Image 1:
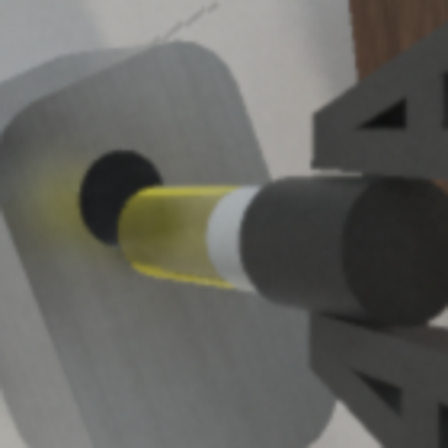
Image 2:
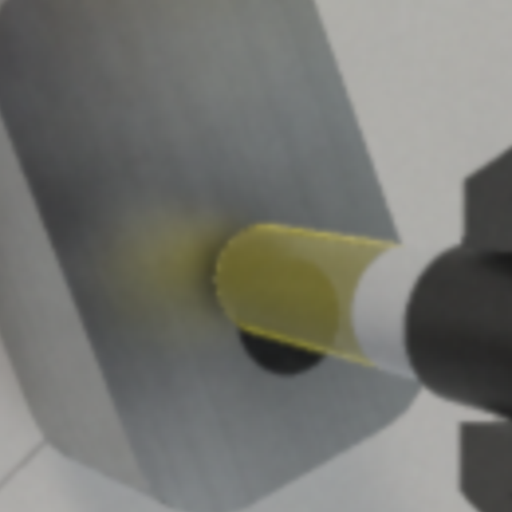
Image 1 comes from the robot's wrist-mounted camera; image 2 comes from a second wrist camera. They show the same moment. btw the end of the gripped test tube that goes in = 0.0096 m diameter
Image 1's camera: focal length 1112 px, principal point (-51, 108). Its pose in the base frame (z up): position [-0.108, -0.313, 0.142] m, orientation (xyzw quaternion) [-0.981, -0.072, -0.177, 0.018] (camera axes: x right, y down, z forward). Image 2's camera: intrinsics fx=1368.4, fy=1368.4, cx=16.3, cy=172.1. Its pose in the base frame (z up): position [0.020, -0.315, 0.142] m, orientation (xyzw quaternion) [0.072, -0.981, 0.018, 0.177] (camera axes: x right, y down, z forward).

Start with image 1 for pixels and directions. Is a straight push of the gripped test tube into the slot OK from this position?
No. Tilt the gripped test tube's back end 3° toward the bottom of the picture and 4° away from the viewer, pivoting on its leading end. Move the gripped test tube 3 mm toward the top of the picture and 4 mm toward the viewer. Then guide it straight in.
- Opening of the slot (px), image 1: (122, 198)
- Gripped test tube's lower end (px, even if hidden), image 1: (153, 231)
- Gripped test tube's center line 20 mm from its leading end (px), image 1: (254, 238)
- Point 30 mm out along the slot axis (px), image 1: (300, 222)
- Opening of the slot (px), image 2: (288, 316)
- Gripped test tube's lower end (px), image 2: (256, 276)
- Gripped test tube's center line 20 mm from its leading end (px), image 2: (407, 309)
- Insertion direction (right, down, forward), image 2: [-0.35, 0.01, 0.94]
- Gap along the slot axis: 1 mm
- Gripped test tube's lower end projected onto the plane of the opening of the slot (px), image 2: (253, 276)
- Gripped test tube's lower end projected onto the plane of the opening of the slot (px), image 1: (151, 231)

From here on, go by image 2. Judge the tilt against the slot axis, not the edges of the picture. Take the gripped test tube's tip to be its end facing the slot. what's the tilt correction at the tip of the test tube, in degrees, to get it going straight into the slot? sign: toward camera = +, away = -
-4°

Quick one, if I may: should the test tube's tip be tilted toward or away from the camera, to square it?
Away
